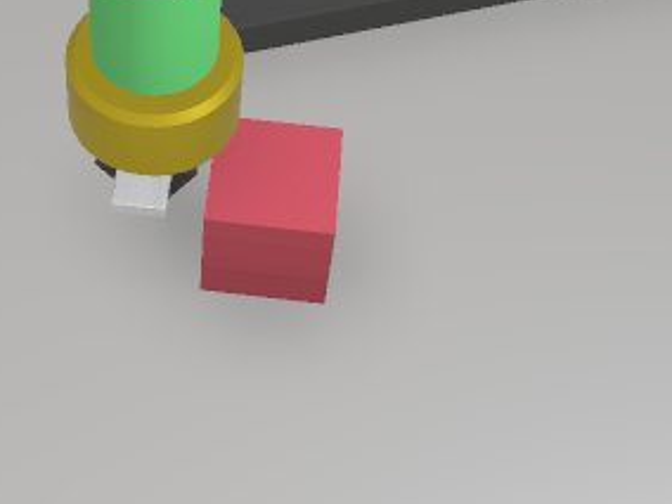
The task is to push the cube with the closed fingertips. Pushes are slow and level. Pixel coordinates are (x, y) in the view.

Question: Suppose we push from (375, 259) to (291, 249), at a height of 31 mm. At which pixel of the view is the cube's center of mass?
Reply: (271, 209)

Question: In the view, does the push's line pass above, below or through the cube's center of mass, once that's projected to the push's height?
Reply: Below it

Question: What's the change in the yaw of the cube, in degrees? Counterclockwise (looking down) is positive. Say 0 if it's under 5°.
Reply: -20
